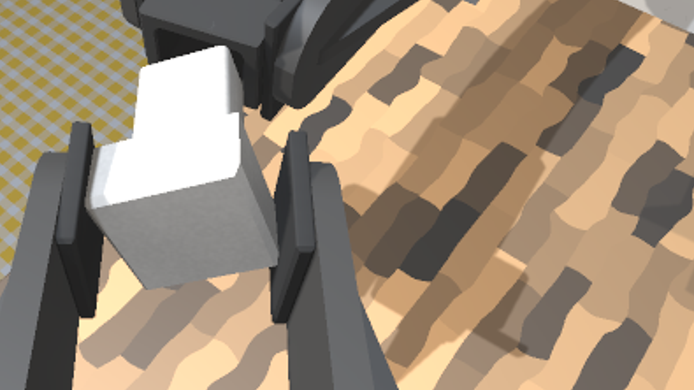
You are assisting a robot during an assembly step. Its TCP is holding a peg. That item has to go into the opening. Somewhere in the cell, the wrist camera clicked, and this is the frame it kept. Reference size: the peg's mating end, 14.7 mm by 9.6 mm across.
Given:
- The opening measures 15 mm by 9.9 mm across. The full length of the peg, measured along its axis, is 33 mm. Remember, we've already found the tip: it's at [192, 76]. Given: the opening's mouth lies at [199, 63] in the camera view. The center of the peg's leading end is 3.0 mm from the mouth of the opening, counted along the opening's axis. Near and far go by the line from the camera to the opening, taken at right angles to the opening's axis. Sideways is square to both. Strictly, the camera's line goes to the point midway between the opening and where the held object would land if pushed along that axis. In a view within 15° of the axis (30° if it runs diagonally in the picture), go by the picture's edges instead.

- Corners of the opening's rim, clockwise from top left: [154, 28], [242, 54], [242, 96], [161, 71]
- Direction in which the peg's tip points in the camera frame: [0.00, -0.78, 0.62]
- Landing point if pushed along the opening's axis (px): [199, 63]
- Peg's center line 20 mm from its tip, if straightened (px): [136, 171]
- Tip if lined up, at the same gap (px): [192, 76]
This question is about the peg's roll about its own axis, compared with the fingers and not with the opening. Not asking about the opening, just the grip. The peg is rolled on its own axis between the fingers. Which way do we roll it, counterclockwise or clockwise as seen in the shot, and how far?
Clockwise, 21°
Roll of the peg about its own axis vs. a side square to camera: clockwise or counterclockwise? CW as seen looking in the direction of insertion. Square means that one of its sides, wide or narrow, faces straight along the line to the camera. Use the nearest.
Counterclockwise
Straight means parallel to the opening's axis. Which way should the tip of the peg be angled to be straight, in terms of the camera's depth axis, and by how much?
Toward the camera, 19°
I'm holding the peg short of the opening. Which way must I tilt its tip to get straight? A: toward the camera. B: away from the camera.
A
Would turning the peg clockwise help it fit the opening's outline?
Yes.
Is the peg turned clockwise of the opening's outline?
No.
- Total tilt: 26 degrees
